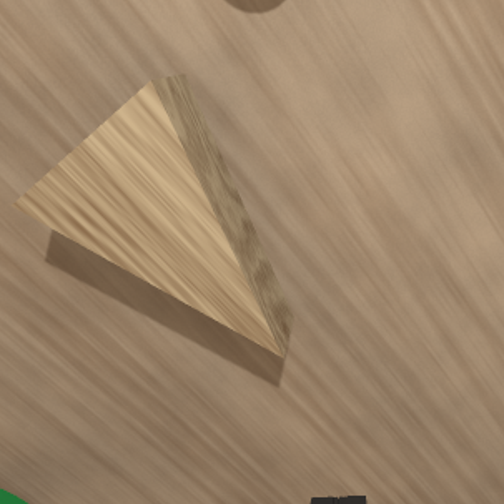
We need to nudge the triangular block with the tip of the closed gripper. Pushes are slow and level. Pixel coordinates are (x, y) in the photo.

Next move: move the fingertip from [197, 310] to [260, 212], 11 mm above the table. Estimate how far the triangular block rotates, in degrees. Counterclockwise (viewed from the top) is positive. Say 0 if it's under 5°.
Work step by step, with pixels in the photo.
In the photo, it goes mostly up.
The center of mass is at [171, 211]. Projected to the push's height, it's at [177, 206].
The push's line passes right of the center of mass.
Pushing up, right of the center of mass, turns it counterclockwise.
Answer: 48
